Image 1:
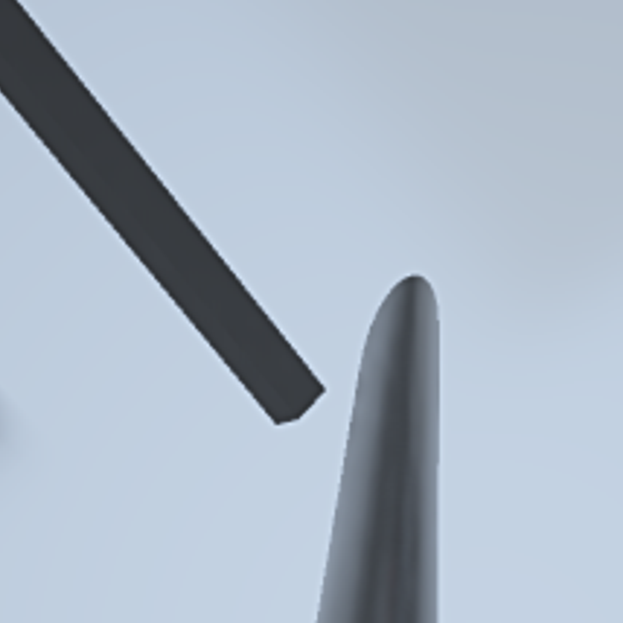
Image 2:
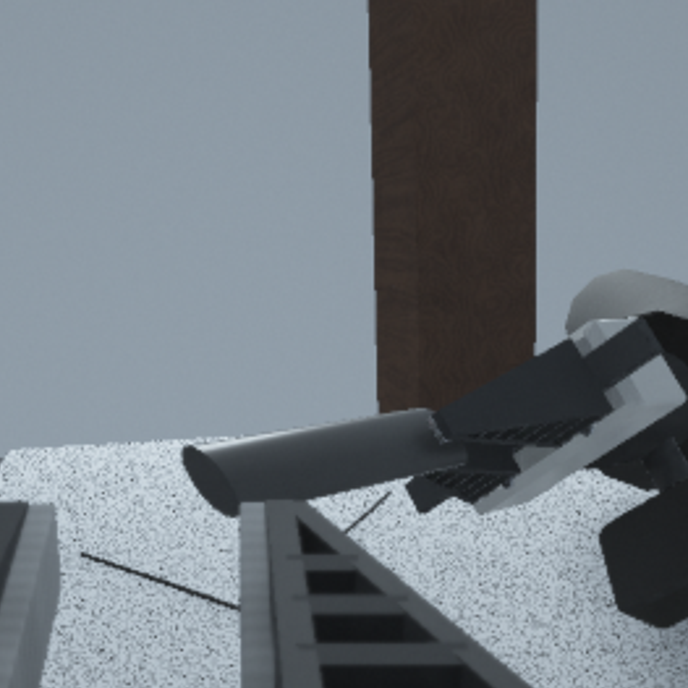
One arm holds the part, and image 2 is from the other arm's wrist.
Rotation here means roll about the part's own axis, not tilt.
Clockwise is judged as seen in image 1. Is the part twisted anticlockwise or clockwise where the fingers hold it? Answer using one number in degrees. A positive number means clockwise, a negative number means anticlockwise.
15

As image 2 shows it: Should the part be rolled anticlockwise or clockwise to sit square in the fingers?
clockwise

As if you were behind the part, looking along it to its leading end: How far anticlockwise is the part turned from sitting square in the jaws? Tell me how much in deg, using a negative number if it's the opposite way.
-15

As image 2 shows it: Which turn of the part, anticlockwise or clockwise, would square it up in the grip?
clockwise

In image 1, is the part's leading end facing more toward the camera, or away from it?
away
